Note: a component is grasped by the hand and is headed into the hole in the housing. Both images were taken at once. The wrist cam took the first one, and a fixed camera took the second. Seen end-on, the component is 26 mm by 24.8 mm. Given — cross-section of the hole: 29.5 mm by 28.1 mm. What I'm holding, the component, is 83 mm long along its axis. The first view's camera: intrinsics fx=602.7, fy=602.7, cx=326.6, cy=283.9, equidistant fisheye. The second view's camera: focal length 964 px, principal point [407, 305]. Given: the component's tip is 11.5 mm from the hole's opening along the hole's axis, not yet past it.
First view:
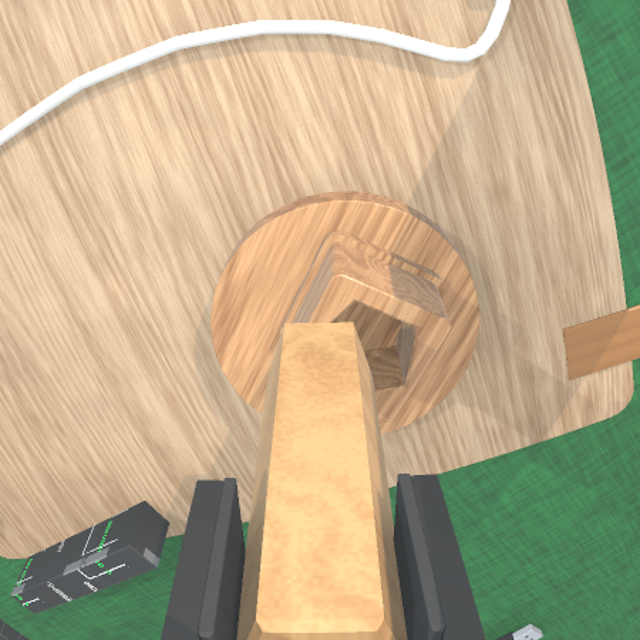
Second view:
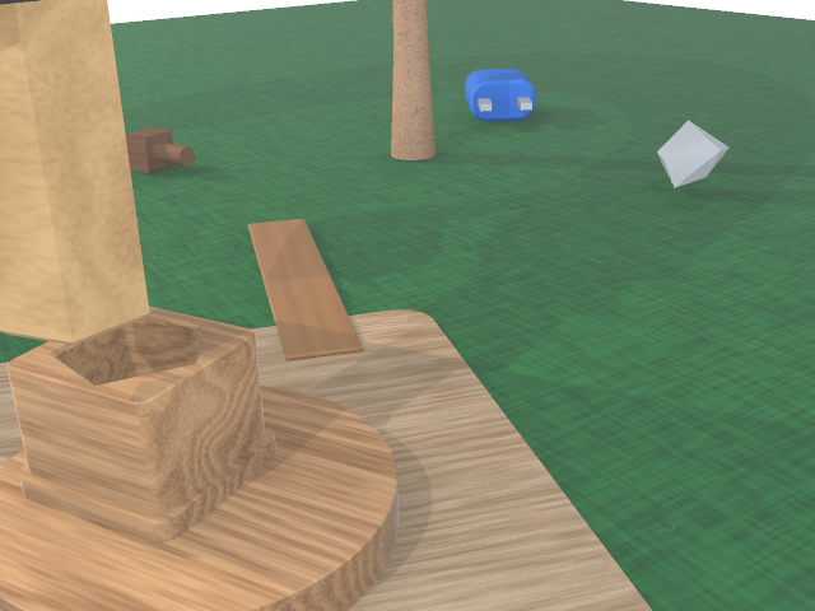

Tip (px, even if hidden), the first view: [319, 360]
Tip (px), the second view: [77, 318]
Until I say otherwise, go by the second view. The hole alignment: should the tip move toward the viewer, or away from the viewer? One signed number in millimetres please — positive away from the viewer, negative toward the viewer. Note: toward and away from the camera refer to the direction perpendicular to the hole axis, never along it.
8.9
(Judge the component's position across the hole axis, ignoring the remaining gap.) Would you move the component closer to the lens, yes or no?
No
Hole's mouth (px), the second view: [134, 346]
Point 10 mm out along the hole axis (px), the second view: [126, 301]
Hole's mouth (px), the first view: [365, 354]
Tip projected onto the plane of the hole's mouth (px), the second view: [87, 374]
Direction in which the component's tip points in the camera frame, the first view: [-0.01, -0.41, 0.91]
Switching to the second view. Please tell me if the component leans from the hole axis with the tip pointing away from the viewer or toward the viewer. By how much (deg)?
Toward, 1°
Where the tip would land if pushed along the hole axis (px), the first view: [320, 337]
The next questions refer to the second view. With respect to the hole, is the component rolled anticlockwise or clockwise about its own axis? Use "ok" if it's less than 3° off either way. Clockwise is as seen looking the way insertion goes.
Anticlockwise
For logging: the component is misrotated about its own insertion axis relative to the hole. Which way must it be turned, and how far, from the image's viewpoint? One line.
clockwise 26 degrees
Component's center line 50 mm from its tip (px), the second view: [30, 39]
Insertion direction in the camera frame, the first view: [0.00, -0.40, 0.92]
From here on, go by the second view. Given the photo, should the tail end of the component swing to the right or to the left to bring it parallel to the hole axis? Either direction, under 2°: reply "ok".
ok
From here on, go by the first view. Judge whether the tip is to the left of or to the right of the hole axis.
Left
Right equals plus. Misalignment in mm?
-11.6 mm
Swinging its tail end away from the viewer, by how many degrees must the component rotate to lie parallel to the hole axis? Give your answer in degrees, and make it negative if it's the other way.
0
